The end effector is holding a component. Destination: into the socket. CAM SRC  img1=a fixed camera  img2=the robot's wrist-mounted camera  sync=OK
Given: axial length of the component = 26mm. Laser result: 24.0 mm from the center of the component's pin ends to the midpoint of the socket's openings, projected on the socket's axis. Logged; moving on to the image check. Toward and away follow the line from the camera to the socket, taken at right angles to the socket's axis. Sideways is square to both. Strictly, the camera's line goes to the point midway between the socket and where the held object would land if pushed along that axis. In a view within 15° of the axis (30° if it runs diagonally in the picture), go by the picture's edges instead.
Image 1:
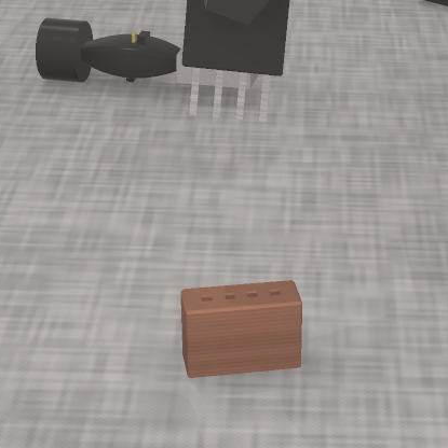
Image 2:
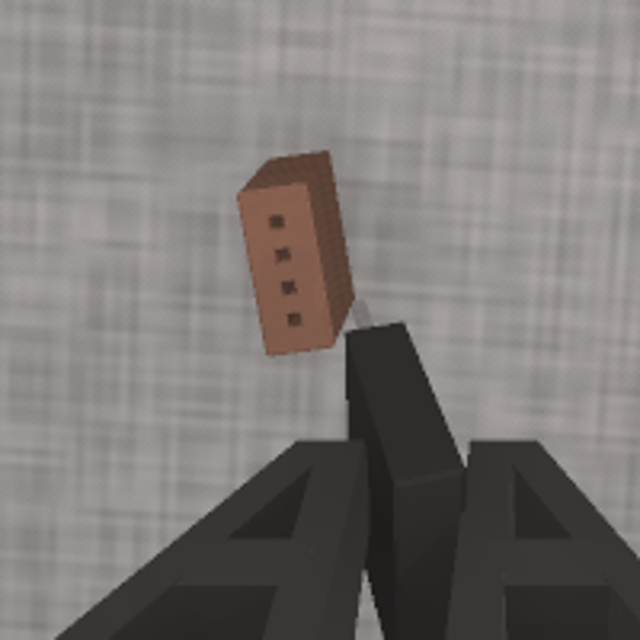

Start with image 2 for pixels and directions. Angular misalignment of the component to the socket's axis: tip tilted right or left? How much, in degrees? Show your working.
Tip at x=359, y=363
20 mm back along its center line: x=411, y=521
If it were straight, that would be at x=304, y=505
The difference has a component of 104.9 px right
At about 14.98 px/mm, that's 104.9 / 14.98 = 7.0 mm
Its tail end leans asin(7.0 / 20) = 20° that way, so its tip points left
Final answer: 20° left
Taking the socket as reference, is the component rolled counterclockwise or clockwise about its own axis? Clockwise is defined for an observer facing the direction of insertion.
clockwise
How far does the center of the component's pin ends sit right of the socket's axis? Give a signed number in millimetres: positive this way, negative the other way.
9.8
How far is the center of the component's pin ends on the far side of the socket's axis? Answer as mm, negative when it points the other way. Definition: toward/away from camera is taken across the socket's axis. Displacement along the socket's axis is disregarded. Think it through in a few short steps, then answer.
Image 2: tip at x=359, y=363, socket at x=285, y=272
Image 1: tip at x=227, y=118, socket at x=241, y=295
Let g be the gap along the axis, d the offset away from image 2's camera, and s the offset to the right in image 2
s ≈ 9.8 mm
In image 2 it looks 3.2 mm out along the axis: 0.43 g + 0.9 d - 0.08 s = 3.2
In image 1 it looks 26.7 mm out along the axis: 0.86 g - 0.23 d + 0.46 s = 26.7
Solving: g = 23.9 mm, d = -7.0 mm
Final answer: -7.0
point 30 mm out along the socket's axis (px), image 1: x=240, y=112
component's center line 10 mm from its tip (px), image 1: x=233, y=51
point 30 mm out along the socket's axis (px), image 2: x=191, y=422
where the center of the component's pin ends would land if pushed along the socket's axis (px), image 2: x=401, y=254
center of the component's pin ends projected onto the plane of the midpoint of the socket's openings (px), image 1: x=228, y=257
